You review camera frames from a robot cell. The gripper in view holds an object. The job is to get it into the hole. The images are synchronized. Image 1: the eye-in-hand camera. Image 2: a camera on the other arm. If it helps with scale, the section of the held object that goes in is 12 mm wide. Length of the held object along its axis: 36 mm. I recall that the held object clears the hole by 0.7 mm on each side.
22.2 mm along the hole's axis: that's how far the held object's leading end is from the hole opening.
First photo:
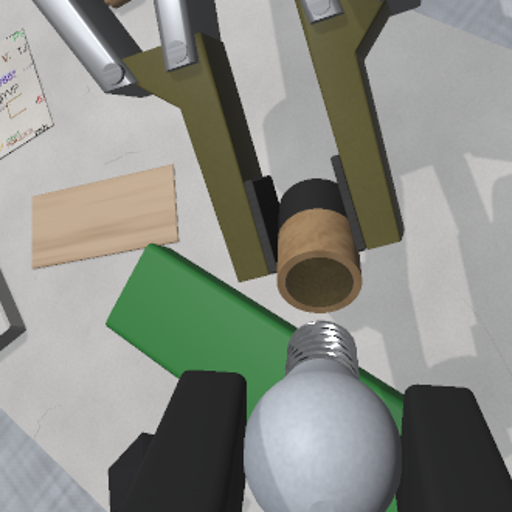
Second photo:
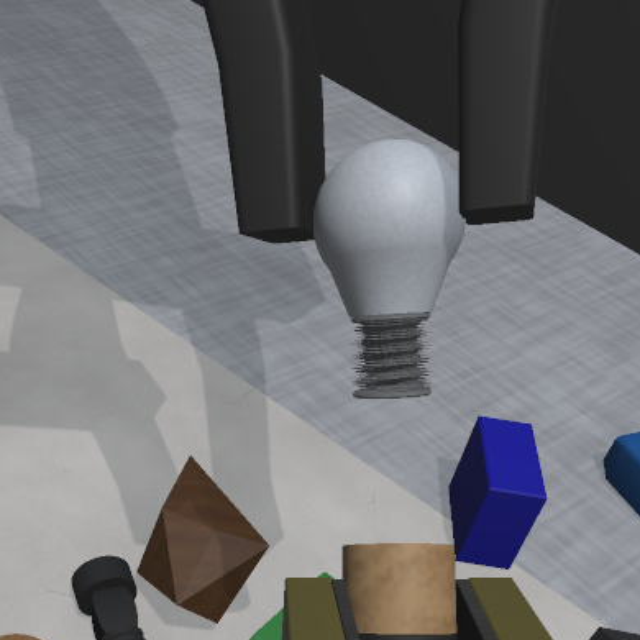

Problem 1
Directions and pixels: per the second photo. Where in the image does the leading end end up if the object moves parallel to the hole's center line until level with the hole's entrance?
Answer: x=394, y=544
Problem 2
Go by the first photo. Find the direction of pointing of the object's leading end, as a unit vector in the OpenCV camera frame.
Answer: [0.09, -0.30, 0.95]
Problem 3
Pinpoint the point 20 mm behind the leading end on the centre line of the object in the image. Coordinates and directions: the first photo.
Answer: x=321, y=425
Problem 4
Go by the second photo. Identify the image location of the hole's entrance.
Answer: x=397, y=546
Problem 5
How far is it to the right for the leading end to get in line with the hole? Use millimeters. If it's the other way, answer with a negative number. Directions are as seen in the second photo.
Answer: 0
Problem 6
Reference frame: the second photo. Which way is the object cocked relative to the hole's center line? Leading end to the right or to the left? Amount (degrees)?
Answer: 0°
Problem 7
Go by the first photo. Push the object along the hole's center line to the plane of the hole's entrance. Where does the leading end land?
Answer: x=318, y=261
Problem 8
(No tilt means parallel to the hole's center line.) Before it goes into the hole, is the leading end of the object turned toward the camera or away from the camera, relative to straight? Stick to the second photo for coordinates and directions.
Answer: away
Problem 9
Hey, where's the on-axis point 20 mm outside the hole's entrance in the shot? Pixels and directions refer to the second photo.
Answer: x=395, y=417
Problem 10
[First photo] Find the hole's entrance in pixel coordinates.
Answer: x=319, y=282
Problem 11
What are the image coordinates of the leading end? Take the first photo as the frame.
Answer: x=321, y=349
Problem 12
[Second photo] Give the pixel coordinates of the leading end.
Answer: x=391, y=396
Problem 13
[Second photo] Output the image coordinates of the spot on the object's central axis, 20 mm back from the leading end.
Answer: x=389, y=258
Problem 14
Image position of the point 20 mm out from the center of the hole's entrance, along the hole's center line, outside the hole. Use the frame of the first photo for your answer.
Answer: x=322, y=362
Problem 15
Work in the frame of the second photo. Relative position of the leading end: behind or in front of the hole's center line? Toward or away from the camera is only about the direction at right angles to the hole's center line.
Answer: in front
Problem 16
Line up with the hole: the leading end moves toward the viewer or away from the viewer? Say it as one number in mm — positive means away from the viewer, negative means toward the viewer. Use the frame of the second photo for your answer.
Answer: 6
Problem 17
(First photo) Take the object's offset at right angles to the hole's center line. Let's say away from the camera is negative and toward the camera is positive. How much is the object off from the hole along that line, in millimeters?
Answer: +6 mm
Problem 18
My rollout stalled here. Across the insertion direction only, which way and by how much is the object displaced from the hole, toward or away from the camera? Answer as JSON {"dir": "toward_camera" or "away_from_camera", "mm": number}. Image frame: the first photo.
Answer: {"dir": "toward_camera", "mm": 6}
